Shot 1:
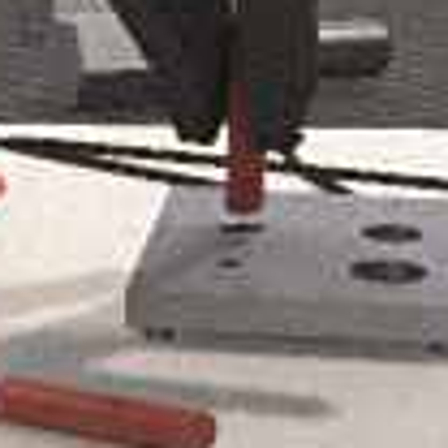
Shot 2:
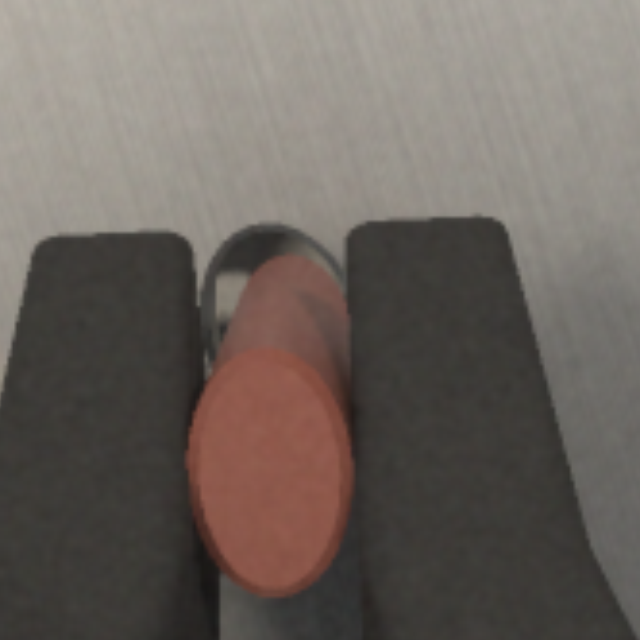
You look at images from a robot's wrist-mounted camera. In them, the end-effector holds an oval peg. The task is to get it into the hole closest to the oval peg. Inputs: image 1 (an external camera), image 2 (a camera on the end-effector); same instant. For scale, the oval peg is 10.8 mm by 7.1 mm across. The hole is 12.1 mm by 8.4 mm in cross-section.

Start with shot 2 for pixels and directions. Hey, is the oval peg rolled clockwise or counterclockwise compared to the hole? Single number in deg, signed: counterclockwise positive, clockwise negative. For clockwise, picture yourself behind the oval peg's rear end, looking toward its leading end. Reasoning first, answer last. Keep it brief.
Across its leading end, its midline runs from (240, 350) to (346, 346)
Matched to the hole, that would run from (243, 364) to (343, 332)
So it's rolled about 15° clockwise
So: -15
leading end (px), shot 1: (244, 209)
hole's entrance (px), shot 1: (241, 226)
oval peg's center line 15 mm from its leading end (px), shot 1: (247, 130)
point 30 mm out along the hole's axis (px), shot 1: (247, 66)
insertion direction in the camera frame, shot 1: [-0.04, 0.98, 0.21]
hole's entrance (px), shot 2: (284, 333)
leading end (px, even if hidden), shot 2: (293, 348)
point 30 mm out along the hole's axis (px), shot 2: (264, 426)
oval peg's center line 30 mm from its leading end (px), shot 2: (274, 447)
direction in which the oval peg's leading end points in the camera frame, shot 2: [0.07, -0.09, 0.99]
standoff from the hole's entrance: 3.2 mm
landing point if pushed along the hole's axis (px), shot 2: (294, 340)
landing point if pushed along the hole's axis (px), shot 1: (243, 226)
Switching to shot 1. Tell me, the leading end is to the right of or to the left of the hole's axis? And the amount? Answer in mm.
right, 0.4 mm
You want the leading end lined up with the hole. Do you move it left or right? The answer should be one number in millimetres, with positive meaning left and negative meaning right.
0.4
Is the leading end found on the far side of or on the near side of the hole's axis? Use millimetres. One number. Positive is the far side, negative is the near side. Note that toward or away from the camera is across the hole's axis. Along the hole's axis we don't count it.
-0.6
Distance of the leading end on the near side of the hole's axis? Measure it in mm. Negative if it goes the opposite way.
0.6
